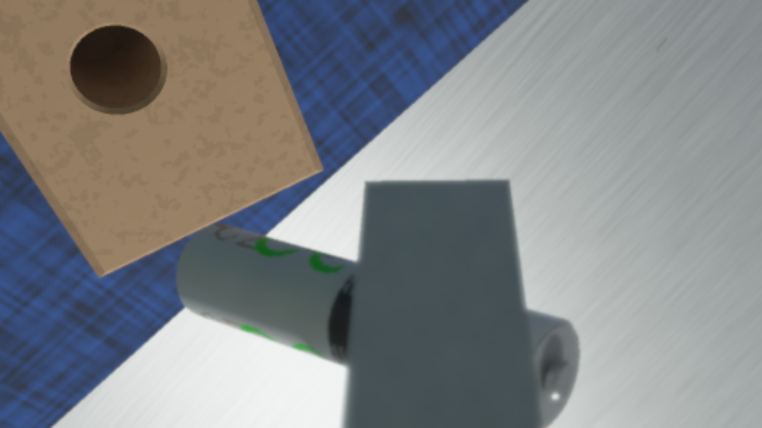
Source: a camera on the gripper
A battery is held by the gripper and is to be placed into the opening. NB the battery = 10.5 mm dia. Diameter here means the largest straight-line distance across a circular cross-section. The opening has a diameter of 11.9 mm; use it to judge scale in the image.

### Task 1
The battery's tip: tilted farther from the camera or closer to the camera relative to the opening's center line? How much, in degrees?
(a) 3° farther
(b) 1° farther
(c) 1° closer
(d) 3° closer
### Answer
a
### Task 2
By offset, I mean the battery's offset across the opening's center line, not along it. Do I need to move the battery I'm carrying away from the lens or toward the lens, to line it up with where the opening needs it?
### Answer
I need to move it toward the lens.
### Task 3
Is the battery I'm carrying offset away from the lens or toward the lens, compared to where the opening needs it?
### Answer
It's offset away from the lens.
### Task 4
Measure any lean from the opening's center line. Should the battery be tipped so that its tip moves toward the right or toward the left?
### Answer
Its tip should move toward the right.
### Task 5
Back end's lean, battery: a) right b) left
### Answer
a
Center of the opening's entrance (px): [117, 69]
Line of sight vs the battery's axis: 43°
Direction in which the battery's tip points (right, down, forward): [-0.83, -0.25, 0.51]
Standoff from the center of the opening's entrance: 43.2 mm
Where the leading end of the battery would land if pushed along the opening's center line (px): [121, 101]
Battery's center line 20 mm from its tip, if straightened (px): [272, 381]
